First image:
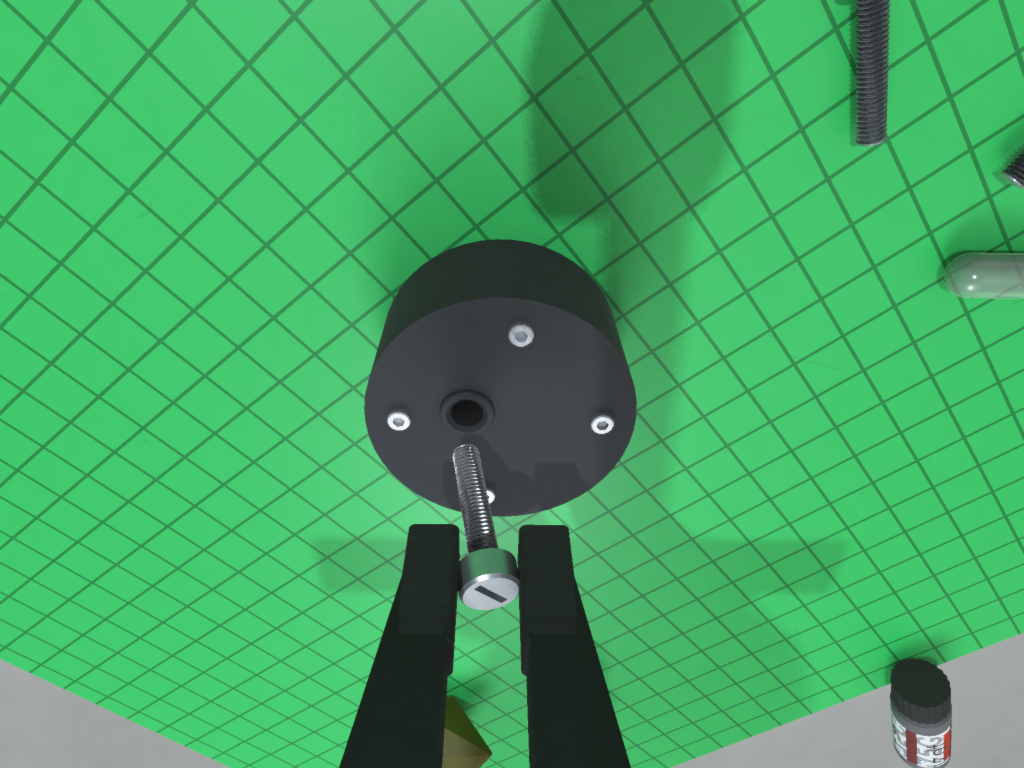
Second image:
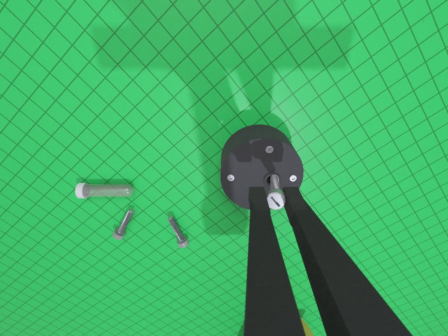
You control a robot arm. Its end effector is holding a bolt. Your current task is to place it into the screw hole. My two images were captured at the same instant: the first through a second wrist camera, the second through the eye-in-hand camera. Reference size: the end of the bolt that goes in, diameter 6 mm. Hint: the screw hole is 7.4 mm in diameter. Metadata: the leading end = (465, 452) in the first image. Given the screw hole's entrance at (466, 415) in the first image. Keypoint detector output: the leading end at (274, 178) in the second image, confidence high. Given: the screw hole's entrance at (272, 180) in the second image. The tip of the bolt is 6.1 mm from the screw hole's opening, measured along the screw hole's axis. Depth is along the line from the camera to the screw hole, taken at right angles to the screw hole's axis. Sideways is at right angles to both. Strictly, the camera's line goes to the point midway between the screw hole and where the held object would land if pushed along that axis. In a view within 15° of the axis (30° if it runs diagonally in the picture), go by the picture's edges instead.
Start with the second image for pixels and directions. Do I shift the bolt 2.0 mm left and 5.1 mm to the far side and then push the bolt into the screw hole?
Not yet. Swing the bolt's back end 6 degrees right and 10 degrees to the far side, pivoting on its leading end. Then make that move, and guide it straight in.

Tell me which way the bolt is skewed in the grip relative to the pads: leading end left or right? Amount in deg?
Right, 10 degrees

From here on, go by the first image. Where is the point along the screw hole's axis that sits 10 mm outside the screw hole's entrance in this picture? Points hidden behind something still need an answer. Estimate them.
(465, 444)

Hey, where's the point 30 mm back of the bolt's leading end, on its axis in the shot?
(486, 570)

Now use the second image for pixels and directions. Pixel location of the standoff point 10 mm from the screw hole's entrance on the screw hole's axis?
(274, 188)

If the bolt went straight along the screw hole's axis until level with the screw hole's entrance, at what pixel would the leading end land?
(273, 174)

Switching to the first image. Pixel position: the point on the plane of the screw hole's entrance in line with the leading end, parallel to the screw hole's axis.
(466, 435)

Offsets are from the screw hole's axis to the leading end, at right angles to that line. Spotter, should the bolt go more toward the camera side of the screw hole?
Yes

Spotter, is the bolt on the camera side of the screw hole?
No

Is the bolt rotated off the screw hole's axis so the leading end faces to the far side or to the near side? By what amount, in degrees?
Near side, 7 degrees
